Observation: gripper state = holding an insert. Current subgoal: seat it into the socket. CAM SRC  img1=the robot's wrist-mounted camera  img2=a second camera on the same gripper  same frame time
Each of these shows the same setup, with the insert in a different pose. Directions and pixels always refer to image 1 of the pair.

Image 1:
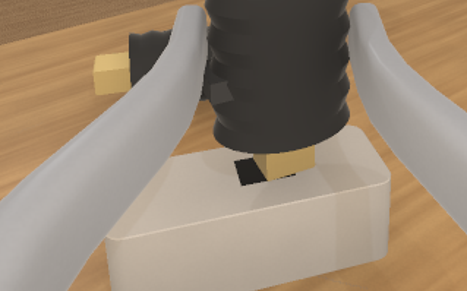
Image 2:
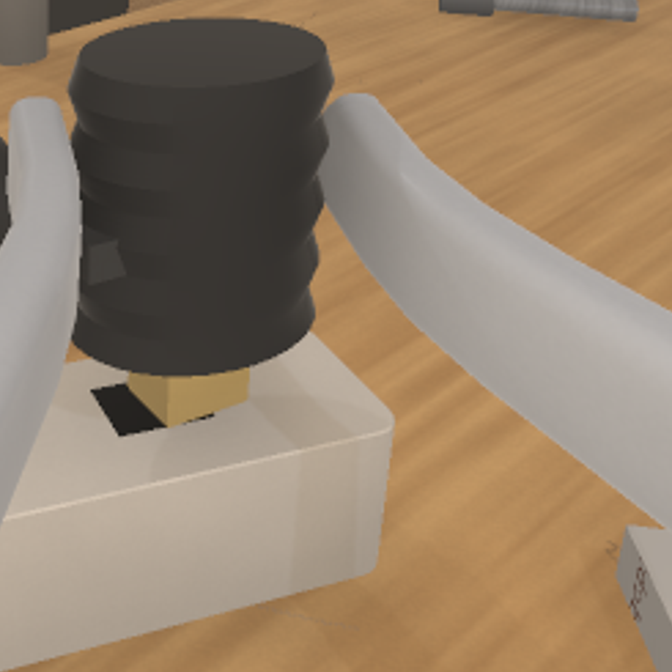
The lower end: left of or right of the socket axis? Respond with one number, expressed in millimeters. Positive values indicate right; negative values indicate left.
5.3

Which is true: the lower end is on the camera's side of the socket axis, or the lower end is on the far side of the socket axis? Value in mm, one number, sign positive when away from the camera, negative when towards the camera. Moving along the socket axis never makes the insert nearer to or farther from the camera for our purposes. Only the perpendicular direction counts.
0.8

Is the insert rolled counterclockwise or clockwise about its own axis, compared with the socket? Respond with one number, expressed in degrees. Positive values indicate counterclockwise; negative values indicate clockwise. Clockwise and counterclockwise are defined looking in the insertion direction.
8.7

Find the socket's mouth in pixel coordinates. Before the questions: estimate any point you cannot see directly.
[264, 168]

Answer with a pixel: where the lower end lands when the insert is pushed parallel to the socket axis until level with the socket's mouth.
[284, 165]

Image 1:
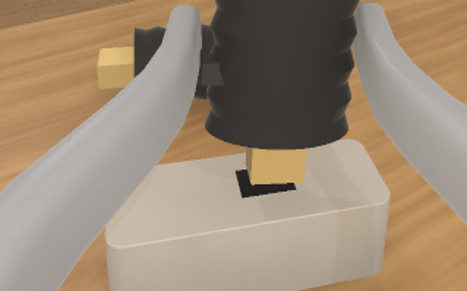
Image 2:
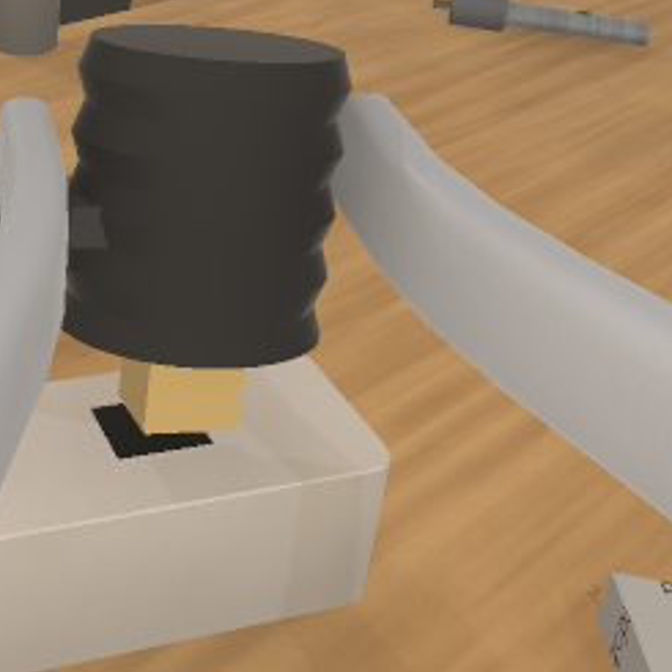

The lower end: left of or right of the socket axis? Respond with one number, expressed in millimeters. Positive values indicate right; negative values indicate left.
2.3

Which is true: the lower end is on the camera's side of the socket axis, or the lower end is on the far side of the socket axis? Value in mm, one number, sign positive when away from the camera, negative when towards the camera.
-4.4

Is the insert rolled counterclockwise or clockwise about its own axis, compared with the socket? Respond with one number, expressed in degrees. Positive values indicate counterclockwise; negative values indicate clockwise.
-3.4

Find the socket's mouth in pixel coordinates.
[265, 180]

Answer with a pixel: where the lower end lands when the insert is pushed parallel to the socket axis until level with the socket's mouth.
[273, 191]

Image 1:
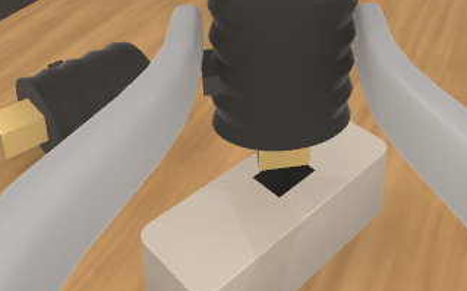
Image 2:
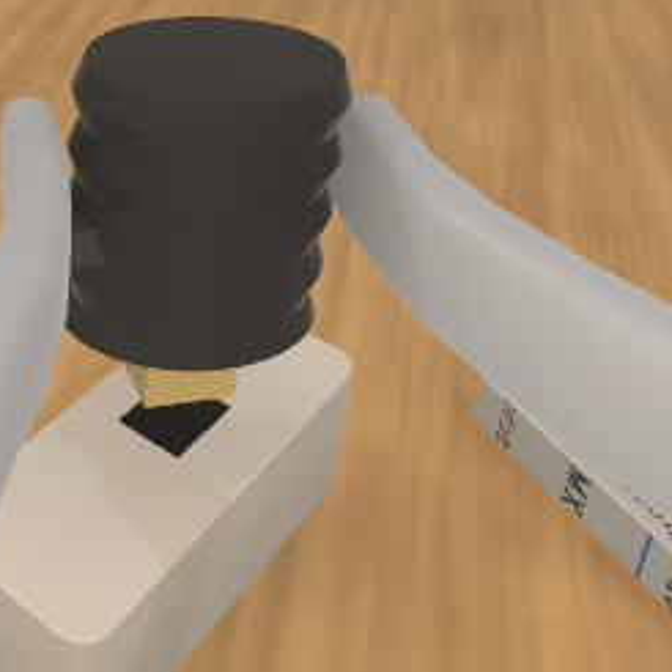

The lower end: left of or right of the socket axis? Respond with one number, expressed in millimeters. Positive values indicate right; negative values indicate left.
-0.8

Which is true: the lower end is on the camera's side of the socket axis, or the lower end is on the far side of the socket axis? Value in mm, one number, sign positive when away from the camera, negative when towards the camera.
-1.7

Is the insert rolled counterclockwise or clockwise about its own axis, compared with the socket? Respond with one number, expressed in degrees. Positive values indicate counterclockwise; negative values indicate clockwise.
-35.2

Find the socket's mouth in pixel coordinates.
[284, 173]

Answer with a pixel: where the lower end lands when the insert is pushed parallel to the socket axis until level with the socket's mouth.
[281, 178]

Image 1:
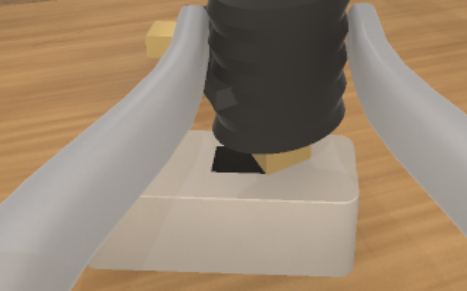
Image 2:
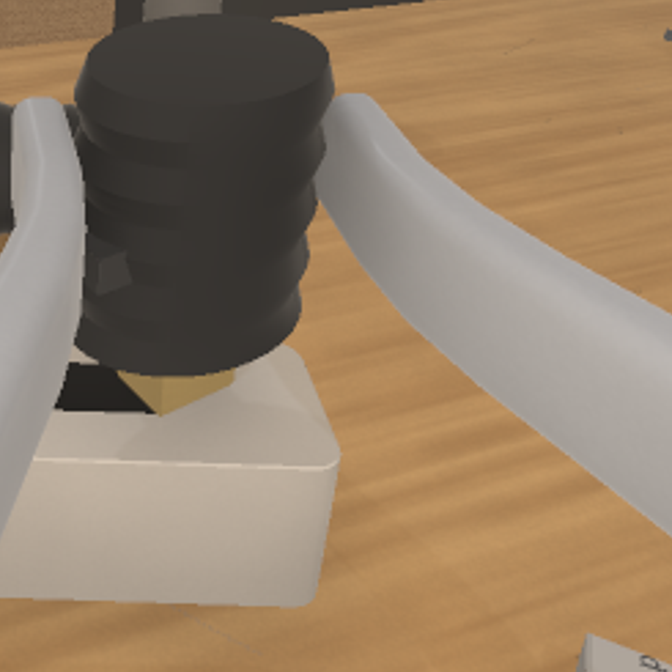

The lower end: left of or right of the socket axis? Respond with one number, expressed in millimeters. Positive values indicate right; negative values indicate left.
10.9

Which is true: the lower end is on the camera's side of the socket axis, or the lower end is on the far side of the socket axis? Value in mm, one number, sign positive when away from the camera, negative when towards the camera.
0.5

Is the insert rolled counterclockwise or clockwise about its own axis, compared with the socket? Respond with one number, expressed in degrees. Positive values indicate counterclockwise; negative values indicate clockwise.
31.2

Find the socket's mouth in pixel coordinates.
[240, 159]

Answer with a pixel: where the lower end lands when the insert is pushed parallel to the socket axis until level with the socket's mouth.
[280, 157]

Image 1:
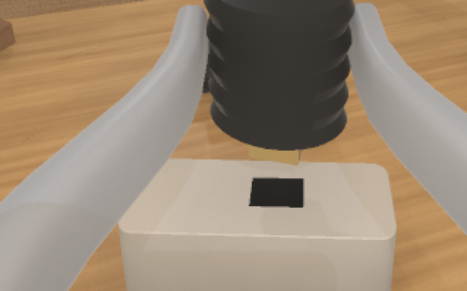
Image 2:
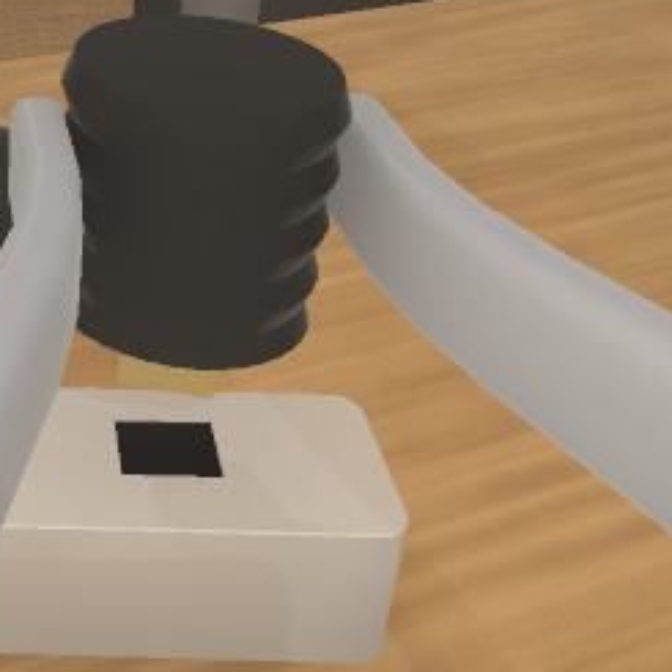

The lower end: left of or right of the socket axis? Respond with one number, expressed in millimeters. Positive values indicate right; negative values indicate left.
0.2

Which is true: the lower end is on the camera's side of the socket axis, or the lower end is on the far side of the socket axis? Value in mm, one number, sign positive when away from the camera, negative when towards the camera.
6.0

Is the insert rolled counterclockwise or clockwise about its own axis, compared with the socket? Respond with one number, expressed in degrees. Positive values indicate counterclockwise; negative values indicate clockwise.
-10.5

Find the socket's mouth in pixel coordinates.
[277, 192]

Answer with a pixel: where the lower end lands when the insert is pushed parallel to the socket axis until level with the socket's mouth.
[277, 176]
